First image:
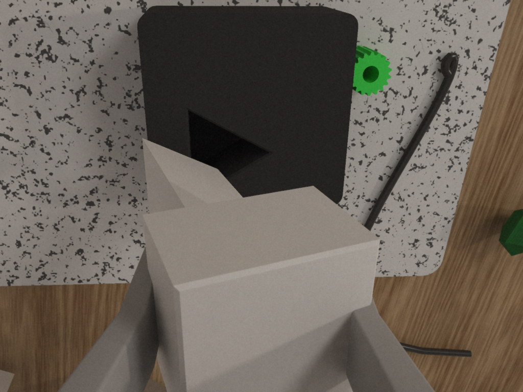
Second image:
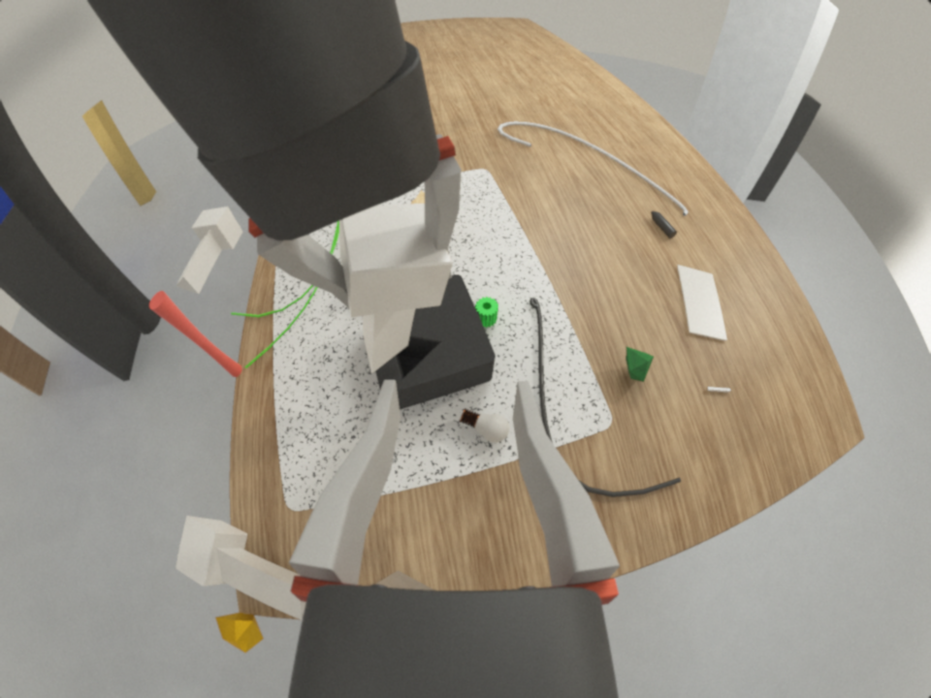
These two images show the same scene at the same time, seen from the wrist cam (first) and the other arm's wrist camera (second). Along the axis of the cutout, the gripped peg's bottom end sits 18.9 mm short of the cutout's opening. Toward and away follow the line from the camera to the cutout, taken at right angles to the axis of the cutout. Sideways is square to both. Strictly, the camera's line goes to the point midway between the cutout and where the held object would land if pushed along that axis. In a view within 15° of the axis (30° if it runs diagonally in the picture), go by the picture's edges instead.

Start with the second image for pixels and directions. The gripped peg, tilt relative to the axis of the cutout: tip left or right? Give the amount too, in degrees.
left, 15 degrees
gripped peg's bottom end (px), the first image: [170, 175]
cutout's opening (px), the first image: [217, 154]
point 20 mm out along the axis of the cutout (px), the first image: [219, 170]
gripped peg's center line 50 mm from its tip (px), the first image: [204, 227]
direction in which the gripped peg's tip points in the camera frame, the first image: [-0.39, -0.40, 0.83]
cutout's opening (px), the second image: [410, 350]
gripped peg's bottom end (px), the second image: [380, 349]
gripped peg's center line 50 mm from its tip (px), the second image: [384, 309]
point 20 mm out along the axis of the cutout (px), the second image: [406, 338]
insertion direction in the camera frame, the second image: [0.01, 0.46, 0.89]
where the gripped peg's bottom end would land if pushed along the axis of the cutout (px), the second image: [385, 360]
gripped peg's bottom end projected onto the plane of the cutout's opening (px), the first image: [172, 160]
